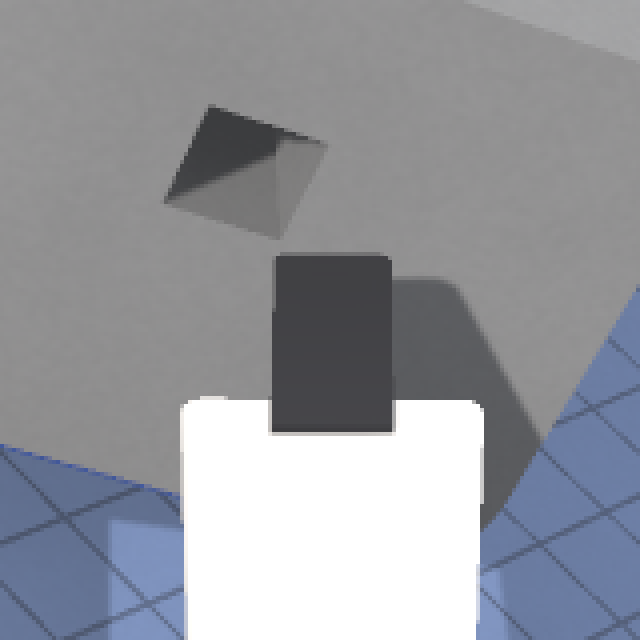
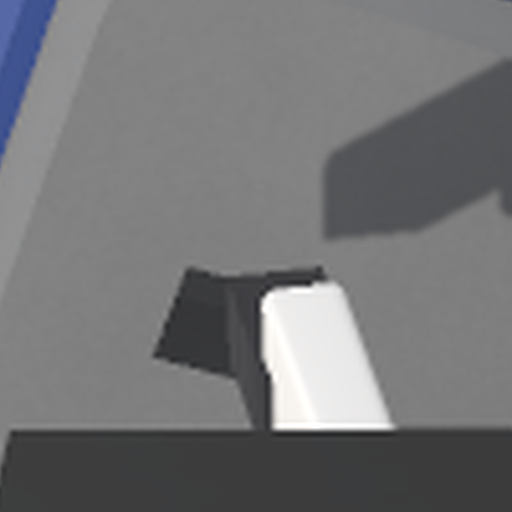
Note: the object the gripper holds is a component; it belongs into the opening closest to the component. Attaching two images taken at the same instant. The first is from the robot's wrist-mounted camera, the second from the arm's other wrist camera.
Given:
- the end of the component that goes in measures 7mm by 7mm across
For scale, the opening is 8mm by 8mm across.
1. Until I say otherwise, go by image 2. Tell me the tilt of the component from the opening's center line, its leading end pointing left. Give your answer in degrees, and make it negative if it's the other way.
+0.1
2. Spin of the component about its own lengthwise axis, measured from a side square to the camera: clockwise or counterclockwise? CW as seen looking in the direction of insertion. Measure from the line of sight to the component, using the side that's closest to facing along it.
Clockwise
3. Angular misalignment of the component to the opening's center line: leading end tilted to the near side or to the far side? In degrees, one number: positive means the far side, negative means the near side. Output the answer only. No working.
-2.8
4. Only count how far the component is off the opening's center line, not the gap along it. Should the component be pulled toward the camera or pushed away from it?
pushed
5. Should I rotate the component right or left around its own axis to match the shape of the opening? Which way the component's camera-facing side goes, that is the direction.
Right
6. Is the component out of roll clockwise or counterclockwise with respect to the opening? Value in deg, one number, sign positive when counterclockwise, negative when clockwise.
+22.9
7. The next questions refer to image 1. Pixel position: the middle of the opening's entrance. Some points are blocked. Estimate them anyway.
(245, 174)
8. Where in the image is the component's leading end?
(332, 291)
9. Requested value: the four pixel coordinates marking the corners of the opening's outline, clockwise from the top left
(209, 104), (329, 144), (280, 240), (162, 203)
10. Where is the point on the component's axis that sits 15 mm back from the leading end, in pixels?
(332, 455)
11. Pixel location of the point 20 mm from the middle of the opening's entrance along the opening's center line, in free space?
(254, 379)
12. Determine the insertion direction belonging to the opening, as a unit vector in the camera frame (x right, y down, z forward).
[-0.06, -0.70, 0.71]
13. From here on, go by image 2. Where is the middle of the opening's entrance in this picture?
(218, 325)
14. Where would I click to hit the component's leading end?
(272, 307)
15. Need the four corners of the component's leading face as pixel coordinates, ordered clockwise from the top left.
(231, 276), (310, 267), (312, 337), (234, 346)
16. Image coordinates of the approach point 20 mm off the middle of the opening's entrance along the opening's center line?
(260, 448)
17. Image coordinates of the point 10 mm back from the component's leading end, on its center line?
(298, 373)
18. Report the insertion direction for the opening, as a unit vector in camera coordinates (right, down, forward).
[-0.22, -0.49, 0.85]
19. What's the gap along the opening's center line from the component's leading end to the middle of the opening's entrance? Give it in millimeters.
8.1 mm
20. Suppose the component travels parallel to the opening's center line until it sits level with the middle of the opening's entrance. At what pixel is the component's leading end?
(255, 261)
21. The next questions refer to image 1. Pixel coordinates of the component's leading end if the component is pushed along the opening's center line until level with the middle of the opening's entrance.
(326, 212)
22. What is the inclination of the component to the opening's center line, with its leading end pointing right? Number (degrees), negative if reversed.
+2.7
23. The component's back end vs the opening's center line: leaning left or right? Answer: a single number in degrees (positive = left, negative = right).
+2.7
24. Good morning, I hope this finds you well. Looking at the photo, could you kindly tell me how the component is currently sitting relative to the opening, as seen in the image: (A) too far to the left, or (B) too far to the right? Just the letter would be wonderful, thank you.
B
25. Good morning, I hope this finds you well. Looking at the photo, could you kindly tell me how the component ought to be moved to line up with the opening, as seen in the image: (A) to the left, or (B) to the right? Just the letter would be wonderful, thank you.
A
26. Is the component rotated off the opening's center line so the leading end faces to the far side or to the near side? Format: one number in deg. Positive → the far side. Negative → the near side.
-0.7
